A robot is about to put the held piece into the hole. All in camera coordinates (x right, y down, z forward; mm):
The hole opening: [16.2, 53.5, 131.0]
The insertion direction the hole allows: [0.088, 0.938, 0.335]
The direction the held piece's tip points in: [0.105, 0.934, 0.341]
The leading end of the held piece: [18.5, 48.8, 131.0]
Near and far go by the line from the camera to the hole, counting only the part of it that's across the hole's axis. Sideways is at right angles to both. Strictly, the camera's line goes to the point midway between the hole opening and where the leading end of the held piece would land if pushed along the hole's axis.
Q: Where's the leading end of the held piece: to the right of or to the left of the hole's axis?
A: Right

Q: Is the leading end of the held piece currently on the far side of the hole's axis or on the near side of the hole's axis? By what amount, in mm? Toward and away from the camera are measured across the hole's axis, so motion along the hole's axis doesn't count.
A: 1.7 mm to the far side

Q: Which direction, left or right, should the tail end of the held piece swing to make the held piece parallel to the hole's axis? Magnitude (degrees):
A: 1° right

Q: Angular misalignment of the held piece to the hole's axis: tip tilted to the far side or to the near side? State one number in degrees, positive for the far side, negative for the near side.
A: 0
